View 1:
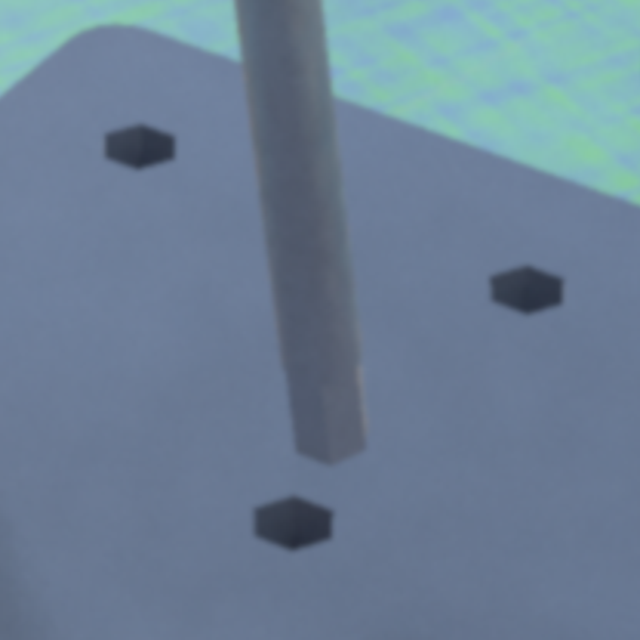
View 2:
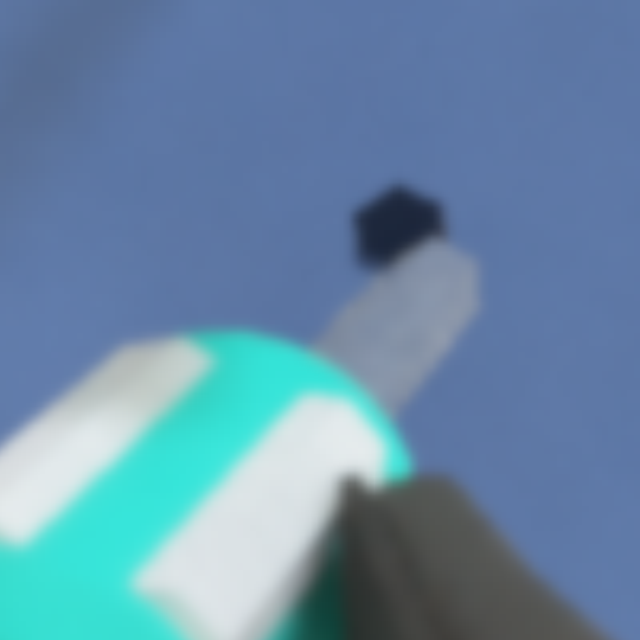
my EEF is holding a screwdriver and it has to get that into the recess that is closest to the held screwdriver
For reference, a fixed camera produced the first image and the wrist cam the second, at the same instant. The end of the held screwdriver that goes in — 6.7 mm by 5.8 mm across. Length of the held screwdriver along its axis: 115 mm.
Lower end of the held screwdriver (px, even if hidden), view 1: x=331, y=439
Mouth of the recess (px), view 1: x=293, y=523
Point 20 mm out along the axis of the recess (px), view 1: x=300, y=327
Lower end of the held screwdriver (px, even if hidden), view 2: x=436, y=284
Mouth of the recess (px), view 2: x=400, y=235
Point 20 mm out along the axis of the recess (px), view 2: x=413, y=285
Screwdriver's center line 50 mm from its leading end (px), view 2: x=290, y=451
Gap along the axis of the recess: 8 mm
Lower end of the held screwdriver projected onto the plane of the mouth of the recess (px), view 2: x=430, y=264
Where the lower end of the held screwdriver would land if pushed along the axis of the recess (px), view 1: x=328, y=519
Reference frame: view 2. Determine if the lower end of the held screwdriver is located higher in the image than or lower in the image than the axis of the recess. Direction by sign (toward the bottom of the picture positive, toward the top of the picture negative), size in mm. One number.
2
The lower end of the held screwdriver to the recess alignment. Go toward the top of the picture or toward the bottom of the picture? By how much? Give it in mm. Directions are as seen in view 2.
Up, 2 mm
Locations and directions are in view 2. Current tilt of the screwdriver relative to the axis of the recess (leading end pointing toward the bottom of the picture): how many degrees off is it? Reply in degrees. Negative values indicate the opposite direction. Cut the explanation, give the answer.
-1
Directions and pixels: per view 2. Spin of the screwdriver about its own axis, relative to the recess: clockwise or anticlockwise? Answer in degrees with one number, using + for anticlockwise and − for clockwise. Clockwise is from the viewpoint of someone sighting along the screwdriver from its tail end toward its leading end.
0
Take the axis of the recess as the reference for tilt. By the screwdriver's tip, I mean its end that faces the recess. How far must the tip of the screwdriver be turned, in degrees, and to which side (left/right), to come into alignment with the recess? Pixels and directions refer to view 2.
13 degrees, left
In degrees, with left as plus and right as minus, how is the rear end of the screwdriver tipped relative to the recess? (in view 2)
+13°
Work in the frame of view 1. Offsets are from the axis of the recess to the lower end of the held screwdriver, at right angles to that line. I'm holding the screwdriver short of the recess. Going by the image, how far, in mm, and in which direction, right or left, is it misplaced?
3 mm, right
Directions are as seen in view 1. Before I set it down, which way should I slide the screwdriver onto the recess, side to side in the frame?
Left
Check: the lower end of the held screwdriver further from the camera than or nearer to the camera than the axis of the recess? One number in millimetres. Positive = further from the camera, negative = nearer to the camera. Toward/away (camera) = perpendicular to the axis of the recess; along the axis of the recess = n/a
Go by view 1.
1
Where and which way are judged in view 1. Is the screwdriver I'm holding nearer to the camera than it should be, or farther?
It's farther than it should be.
